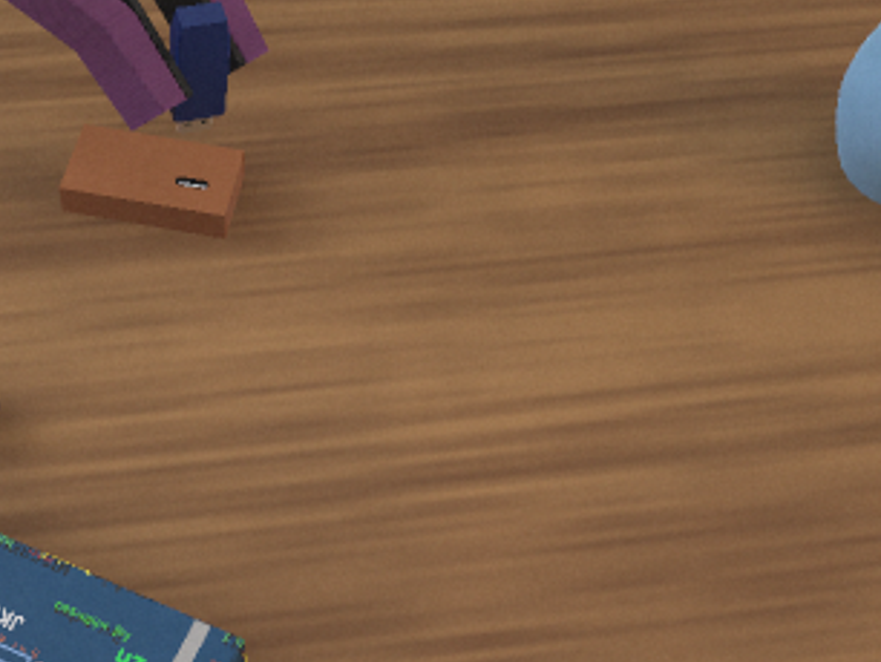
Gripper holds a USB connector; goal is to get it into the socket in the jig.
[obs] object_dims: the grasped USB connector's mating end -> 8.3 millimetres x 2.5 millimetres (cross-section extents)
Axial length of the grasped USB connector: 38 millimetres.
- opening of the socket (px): (192, 182)
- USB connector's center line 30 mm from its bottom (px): (200, 39)
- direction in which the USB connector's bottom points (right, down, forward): [-0.10, 0.67, 0.74]
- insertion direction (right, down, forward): [-0.03, 0.67, 0.74]
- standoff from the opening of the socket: 21 mm
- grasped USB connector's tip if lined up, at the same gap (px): (189, 126)
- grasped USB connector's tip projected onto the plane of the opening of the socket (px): (197, 184)

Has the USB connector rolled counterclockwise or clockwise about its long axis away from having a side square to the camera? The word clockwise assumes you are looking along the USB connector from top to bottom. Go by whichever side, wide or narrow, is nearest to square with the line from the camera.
counterclockwise

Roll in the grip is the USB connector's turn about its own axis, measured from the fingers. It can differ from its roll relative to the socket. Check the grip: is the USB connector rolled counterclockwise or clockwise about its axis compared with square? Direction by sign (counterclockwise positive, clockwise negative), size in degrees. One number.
-26

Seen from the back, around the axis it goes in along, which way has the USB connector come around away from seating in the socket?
Counterclockwise
